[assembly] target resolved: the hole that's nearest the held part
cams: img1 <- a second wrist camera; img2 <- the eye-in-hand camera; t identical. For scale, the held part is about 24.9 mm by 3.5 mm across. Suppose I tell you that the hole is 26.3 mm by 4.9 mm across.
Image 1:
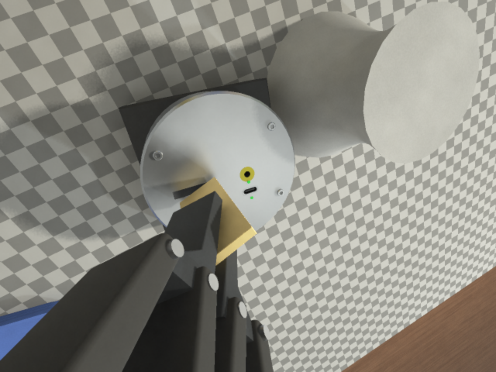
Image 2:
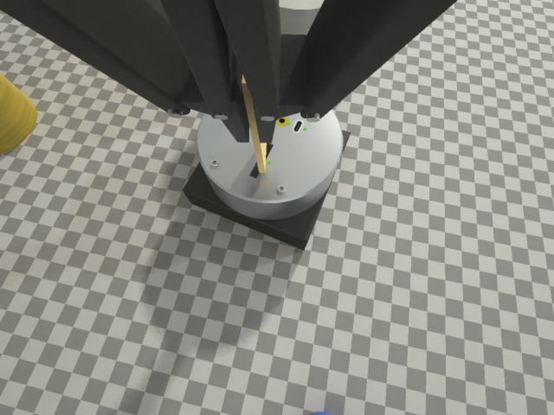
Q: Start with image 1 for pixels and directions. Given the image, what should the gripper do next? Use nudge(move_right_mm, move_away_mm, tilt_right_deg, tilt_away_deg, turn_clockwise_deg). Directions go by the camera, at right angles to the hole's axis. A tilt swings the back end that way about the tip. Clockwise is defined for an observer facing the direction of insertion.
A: nudge(-1.2, -0.6, 0, 3, 22)
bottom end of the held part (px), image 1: (198, 191)
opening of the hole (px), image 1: (195, 189)
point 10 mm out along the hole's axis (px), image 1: (198, 195)
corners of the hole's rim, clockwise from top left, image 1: (172, 192), (216, 179), (217, 186), (174, 199)
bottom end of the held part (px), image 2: (263, 155)
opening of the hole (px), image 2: (261, 159)
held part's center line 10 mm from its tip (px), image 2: (261, 145)
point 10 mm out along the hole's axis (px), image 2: (260, 150)
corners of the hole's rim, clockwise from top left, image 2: (266, 142), (273, 144), (256, 178), (249, 175)
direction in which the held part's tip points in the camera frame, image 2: [0.04, 0.39, 0.92]
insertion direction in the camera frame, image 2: [-0.01, 0.37, 0.93]
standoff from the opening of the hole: 4 mm
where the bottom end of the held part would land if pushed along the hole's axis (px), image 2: (263, 158)
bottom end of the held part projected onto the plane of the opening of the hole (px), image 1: (198, 189)
